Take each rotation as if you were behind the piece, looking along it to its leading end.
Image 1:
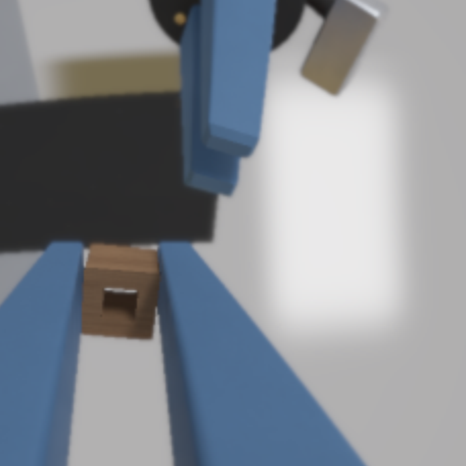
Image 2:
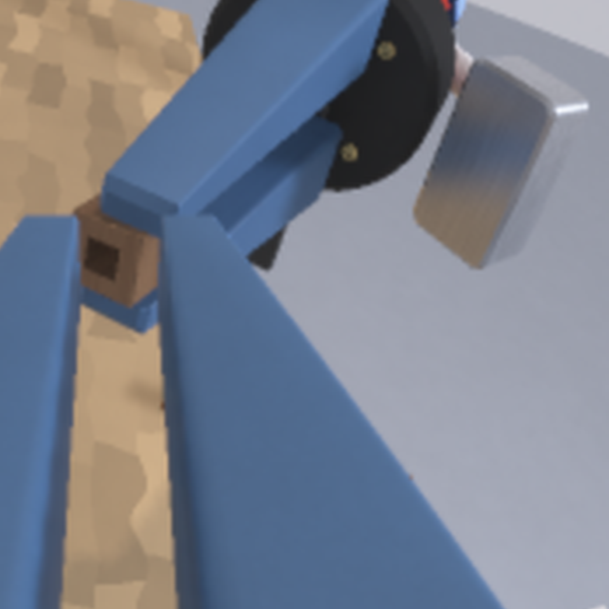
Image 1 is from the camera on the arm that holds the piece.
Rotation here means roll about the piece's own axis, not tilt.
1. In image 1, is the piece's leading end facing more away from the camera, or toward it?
away

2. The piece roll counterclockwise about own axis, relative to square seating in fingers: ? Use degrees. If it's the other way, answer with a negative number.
-5
